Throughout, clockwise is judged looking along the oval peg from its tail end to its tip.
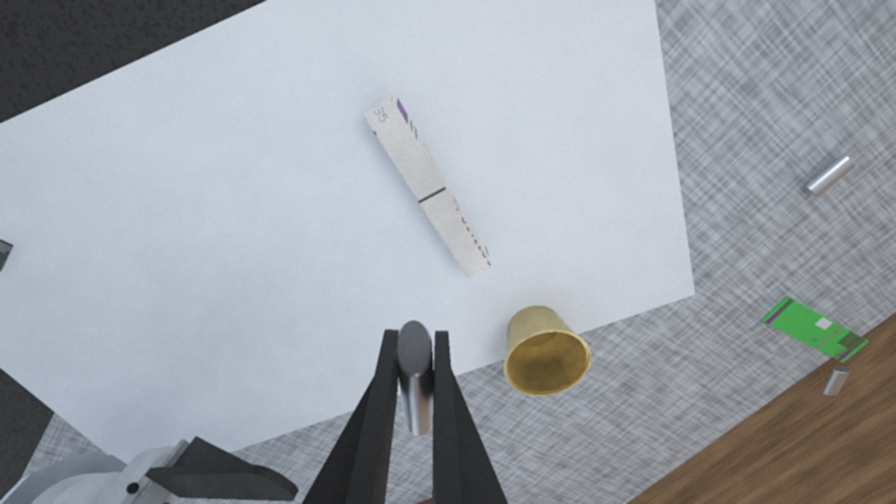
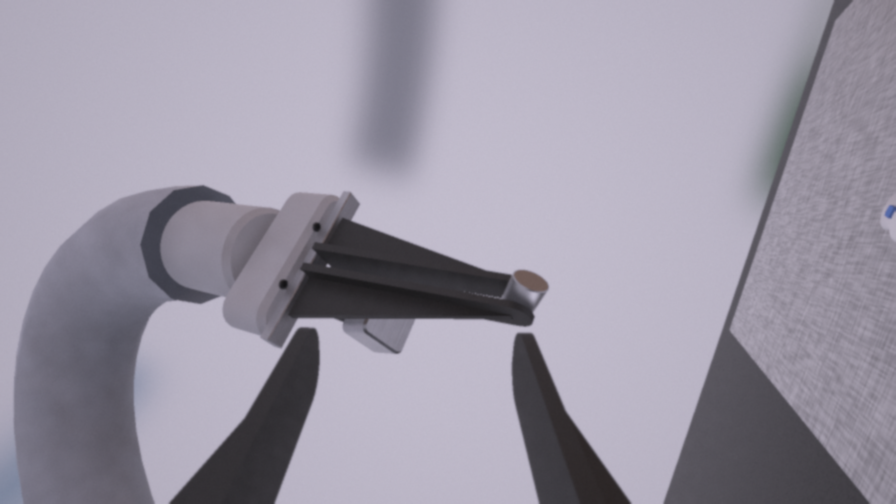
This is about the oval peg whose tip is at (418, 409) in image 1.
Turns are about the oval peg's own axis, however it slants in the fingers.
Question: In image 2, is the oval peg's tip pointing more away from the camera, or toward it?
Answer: Toward
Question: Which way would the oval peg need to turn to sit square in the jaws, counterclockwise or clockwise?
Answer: Clockwise
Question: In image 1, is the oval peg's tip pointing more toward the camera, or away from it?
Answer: Away
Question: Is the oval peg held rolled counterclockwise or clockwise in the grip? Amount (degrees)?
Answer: Counterclockwise, 4°
